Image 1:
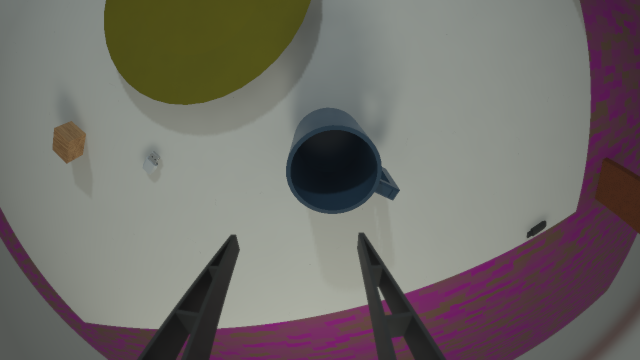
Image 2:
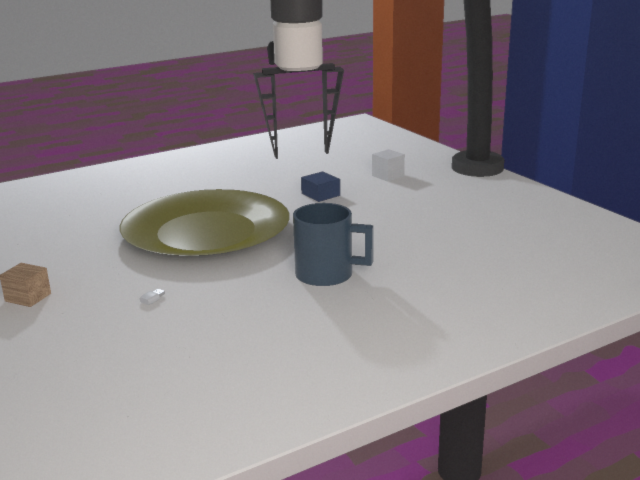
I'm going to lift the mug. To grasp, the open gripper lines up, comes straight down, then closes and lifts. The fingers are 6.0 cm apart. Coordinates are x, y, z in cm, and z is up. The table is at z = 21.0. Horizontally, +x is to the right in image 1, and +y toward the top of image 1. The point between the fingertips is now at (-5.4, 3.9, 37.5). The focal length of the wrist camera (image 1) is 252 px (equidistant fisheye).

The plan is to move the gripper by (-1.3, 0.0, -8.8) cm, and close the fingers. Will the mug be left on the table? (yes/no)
no

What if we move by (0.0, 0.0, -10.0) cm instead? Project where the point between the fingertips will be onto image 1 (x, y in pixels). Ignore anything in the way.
(303, 166)

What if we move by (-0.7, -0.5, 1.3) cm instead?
(281, 267)
